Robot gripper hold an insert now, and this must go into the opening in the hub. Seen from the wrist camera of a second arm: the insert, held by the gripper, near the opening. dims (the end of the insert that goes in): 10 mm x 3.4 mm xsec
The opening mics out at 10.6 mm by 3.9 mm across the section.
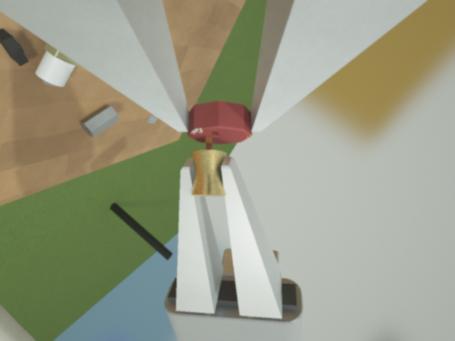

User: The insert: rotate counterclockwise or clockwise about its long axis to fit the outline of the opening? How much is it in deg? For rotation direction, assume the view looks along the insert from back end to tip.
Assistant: Unclear from this view: probably between 16° clockwise and 14° counterclockwise. I'd look again from closer, or from another side.

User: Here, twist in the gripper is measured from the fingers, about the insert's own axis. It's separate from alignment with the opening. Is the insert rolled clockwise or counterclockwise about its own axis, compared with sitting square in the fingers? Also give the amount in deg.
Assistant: Hard to tell from this view: somewhere between 21° clockwise and 9° counterclockwise. I'd look again from closer, or from another side.

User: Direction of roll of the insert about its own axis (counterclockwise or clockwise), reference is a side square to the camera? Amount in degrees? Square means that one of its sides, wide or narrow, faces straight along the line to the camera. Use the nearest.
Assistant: Unclear from this view: somewhere between 12° clockwise and 19° counterclockwise. I'd look again from closer, or from another side.

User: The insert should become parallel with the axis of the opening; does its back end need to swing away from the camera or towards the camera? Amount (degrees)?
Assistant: 0°

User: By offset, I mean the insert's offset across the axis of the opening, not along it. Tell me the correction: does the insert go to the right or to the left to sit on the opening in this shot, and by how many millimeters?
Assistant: To the right, 3.7 millimeters

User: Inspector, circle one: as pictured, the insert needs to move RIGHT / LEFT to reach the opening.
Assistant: Right

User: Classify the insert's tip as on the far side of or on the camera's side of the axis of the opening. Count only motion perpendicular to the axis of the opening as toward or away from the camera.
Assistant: far side

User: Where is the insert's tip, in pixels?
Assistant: [209, 137]

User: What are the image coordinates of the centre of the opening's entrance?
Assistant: [215, 134]

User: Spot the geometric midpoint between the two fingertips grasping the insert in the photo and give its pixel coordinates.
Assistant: [207, 161]

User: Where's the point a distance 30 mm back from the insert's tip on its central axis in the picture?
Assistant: [208, 184]

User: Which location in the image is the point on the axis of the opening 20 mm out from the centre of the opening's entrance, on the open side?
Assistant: [214, 166]

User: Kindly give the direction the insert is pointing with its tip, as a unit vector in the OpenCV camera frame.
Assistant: [0.00, -0.99, 0.15]

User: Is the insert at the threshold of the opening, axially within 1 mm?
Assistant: yes

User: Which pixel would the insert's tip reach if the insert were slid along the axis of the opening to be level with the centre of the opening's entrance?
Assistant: [209, 137]

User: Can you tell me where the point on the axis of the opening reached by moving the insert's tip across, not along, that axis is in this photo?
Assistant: [215, 134]
